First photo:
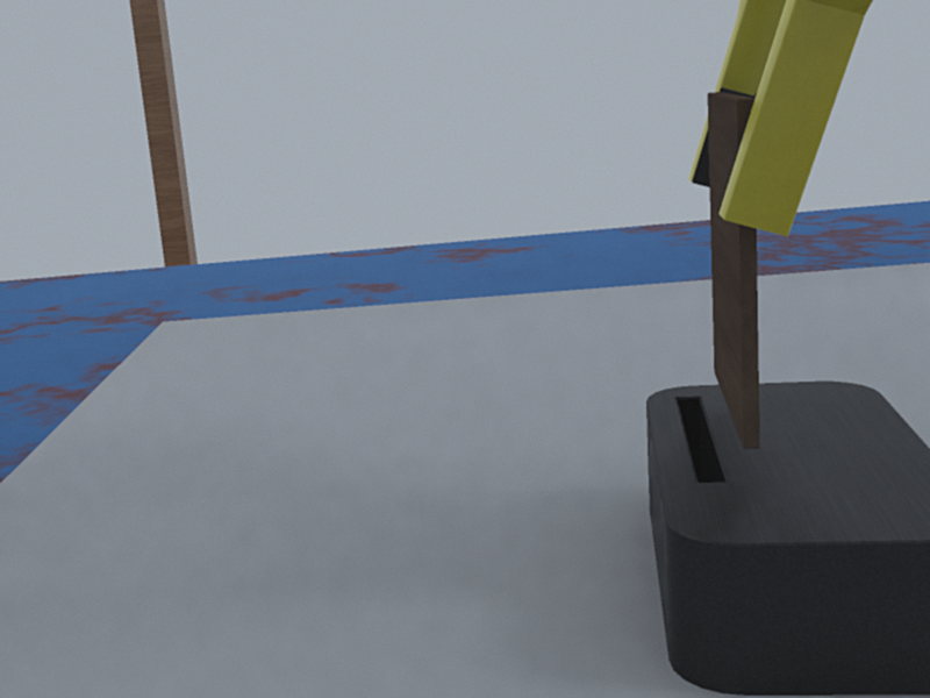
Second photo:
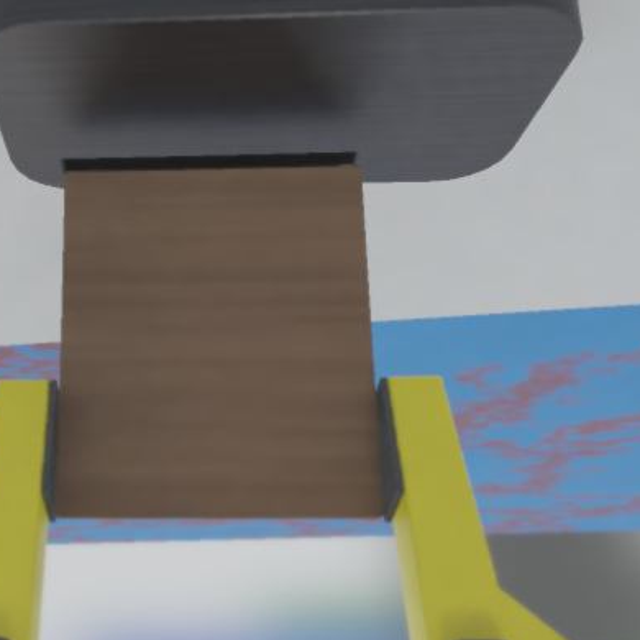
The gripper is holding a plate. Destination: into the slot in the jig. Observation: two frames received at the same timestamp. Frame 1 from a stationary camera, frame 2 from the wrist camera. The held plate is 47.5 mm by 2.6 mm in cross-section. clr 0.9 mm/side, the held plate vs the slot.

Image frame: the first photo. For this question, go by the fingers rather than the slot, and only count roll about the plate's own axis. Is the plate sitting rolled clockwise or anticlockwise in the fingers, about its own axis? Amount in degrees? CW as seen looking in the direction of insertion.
0 deg
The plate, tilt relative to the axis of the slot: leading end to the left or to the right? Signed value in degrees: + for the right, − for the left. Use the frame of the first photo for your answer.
0
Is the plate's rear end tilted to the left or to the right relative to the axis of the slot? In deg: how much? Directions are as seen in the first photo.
0 deg
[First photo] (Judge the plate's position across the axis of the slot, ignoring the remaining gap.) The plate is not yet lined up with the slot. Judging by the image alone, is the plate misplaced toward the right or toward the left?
Toward the right
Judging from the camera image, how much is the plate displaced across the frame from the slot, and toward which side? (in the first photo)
6.5 mm toward the right
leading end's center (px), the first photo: x=734, y=406
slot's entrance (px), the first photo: x=698, y=434
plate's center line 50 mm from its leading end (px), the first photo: x=728, y=130
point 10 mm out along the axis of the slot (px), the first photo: x=697, y=382
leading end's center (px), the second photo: x=211, y=172
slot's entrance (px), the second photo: x=208, y=163
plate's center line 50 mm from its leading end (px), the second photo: x=217, y=477
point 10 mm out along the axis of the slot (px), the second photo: x=209, y=217
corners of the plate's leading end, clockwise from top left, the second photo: x=64, y=171, x=361, y=165, x=358, y=173, x=66, y=179
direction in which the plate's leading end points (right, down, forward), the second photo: [0.01, -0.97, 0.25]
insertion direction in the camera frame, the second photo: [0.01, -0.97, 0.26]
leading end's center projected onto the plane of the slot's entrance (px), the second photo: x=210, y=143
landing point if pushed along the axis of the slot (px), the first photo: x=734, y=433
